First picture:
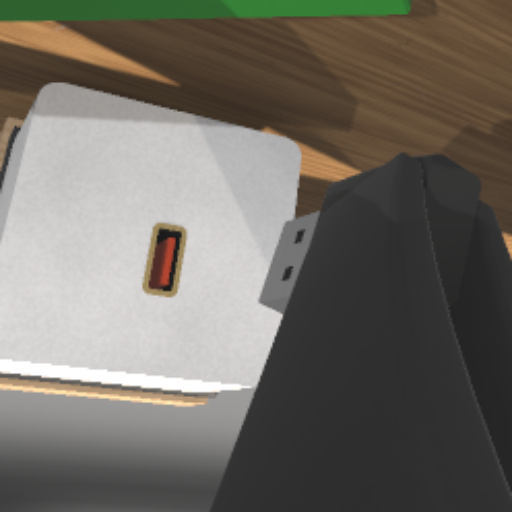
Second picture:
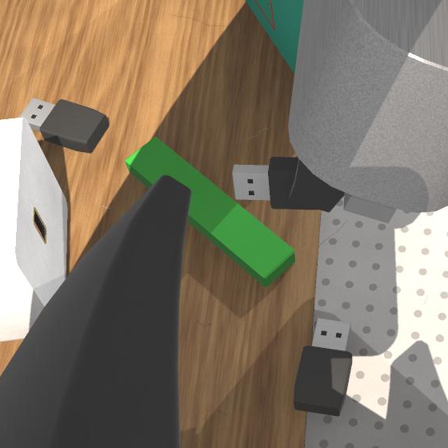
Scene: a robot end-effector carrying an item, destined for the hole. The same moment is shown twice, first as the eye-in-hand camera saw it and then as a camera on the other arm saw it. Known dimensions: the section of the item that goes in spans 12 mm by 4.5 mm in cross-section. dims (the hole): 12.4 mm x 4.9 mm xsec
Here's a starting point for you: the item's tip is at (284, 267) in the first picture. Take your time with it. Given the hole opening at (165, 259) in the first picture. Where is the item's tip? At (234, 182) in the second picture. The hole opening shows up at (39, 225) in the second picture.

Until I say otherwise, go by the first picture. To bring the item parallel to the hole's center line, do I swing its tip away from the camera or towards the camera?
away

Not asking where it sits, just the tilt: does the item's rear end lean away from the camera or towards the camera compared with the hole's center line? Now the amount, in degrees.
away, 8 degrees

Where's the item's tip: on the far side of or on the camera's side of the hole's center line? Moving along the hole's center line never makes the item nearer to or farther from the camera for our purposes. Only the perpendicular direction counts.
camera's side

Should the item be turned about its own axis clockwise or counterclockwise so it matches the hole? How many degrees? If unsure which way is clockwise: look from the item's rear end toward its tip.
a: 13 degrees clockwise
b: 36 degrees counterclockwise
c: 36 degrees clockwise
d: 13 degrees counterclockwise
d

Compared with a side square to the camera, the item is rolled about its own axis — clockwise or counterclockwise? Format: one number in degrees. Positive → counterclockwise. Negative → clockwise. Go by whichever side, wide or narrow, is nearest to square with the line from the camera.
-35

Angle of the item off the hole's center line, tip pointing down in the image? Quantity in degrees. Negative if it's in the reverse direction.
-5

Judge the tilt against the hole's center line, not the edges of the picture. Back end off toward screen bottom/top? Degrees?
Toward screen bottom, 5°
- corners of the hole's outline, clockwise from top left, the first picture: (158, 227), (182, 231), (171, 291), (147, 288)
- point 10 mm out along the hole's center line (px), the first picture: (179, 251)
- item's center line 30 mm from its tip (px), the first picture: (427, 231)
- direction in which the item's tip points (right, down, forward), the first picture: [-0.64, 0.27, 0.72]
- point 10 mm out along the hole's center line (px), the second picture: (69, 222)
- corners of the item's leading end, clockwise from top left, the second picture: (233, 164), (236, 190), (235, 199), (232, 173)
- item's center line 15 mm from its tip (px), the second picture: (279, 183)
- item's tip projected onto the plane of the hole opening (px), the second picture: (29, 206)
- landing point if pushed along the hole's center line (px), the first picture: (153, 317)

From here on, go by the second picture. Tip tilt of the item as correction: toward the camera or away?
As correction, the tip should be tilted 5° toward the camera.

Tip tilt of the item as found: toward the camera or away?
As found, the tip is tilted 5° away from the camera.
